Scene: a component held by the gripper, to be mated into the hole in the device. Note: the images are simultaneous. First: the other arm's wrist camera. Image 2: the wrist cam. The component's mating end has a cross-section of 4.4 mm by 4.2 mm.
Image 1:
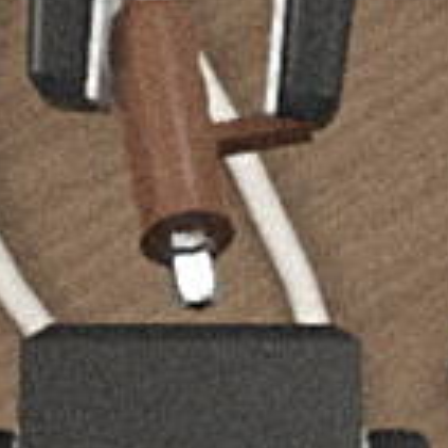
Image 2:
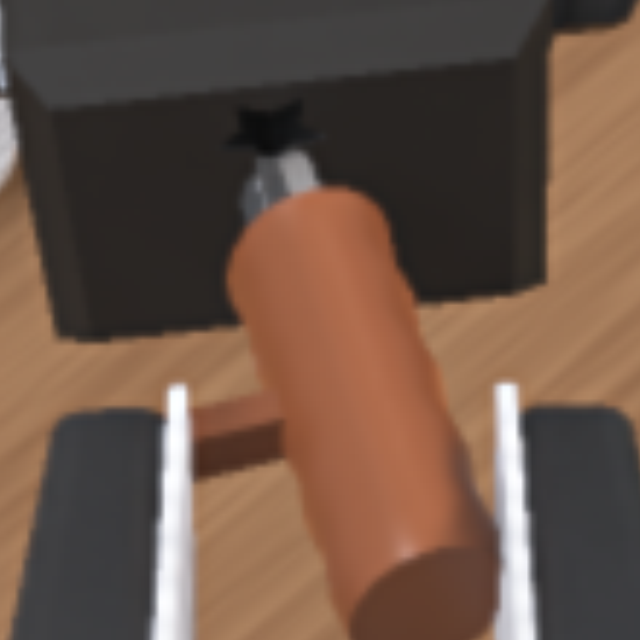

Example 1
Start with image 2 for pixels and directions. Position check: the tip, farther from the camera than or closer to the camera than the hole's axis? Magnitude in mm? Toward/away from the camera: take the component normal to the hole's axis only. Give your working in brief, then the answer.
Image 2: tip at (276, 169), hole at (271, 132)
Image 1: tip at (199, 304), hole at (200, 335)
Let g be the gap along the axis, d the offset away from image 2's camera, and s the offset to the right in image 2
s ≈ 0.0 mm
In image 2 it looks 1.9 mm out along the axis: 0.77 g + 0.64 d = 1.9
In image 1 it looks 2.6 mm out along the axis: 0.96 g - 0.28 d + 0.01 s = 2.6
Solving: g = 2.6 mm, d = -0.2 mm
So: closer, 0.2 mm
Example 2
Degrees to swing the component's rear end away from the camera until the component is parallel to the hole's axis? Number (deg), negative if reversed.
-3
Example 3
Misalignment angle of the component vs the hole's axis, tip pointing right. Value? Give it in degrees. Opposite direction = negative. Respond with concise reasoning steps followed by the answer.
Tip at (276, 169)
20 mm back along its center line: (389, 494)
If it were straight, that would be at (318, 497)
The difference has a component of 71.1 px right
At about 21.07 px/mm, that's 71.1 / 21.07 = 3.4 mm
Its rear end leans asin(3.4 / 20) = 10° that way, so its tip points left
So: -10
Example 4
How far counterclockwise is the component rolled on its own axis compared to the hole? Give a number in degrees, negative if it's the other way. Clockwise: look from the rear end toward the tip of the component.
-2
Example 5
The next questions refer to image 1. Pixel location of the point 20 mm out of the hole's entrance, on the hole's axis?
(200, 116)
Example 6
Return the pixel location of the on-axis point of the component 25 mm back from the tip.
(152, 44)
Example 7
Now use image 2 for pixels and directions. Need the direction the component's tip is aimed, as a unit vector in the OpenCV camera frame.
[-0.28, -0.81, 0.51]
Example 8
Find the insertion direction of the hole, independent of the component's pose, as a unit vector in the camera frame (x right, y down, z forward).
[-0.11, -0.82, 0.57]
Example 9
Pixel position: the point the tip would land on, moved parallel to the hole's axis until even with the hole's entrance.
(271, 129)
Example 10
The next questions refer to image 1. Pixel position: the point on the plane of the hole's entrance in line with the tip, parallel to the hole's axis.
(199, 334)
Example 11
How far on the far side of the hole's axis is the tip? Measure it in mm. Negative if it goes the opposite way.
-0.2
